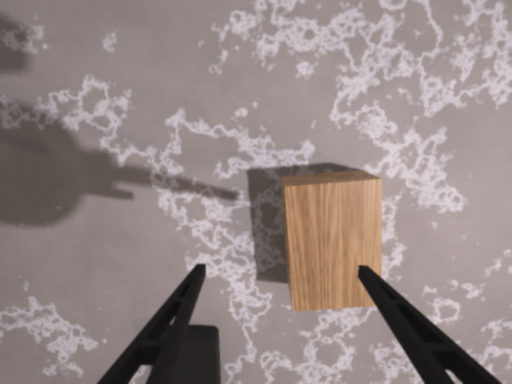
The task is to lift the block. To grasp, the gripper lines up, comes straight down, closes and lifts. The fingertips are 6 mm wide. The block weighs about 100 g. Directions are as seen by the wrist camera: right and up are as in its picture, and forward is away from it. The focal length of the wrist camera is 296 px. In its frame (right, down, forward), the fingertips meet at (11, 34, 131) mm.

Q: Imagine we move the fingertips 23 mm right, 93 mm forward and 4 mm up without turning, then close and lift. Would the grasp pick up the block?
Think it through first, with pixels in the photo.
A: Open fingertips: (256, 232) and (345, 233)
Their height above the table: -4 mm
Way in: a finger hits the block at (368, 259).
Answer: No.
